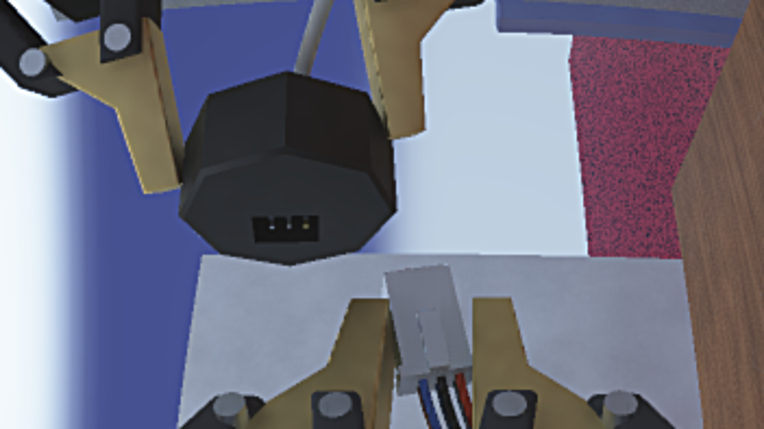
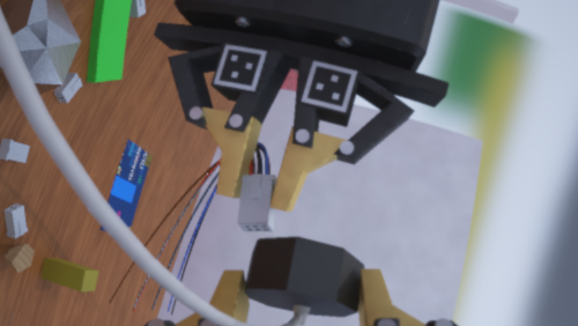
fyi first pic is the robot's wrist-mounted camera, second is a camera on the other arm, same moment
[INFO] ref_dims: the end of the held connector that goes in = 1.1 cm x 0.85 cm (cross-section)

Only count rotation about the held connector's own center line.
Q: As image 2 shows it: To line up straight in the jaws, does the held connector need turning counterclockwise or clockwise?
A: clockwise
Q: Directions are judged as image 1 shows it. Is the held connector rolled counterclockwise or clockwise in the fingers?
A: clockwise
